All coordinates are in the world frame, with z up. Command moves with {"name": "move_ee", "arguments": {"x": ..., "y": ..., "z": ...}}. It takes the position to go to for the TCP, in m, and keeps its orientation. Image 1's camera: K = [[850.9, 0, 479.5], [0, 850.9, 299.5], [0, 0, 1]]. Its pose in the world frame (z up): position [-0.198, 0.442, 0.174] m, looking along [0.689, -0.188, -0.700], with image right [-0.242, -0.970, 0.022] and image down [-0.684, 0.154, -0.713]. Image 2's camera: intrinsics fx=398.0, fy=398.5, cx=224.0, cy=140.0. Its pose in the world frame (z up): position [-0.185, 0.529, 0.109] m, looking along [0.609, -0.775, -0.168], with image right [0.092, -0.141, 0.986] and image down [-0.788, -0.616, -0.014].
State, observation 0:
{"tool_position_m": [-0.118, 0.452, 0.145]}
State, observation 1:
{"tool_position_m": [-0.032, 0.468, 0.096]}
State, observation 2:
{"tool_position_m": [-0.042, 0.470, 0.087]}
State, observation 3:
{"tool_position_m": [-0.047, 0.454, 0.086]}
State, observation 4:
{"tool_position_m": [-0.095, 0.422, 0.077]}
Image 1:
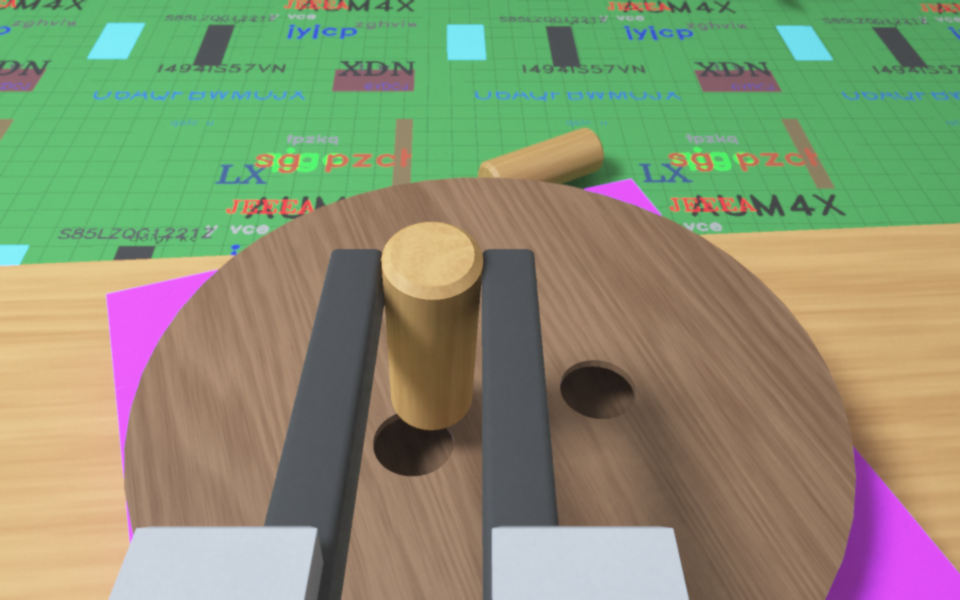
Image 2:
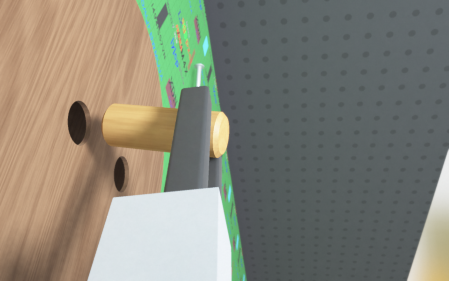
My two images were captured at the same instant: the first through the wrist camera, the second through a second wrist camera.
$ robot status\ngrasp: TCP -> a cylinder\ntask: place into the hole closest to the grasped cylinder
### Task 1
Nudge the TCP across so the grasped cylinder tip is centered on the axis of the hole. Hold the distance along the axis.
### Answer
{"name": "move_ee", "arguments": {"x": -0.098, "y": 0.427, "z": 0.077}}
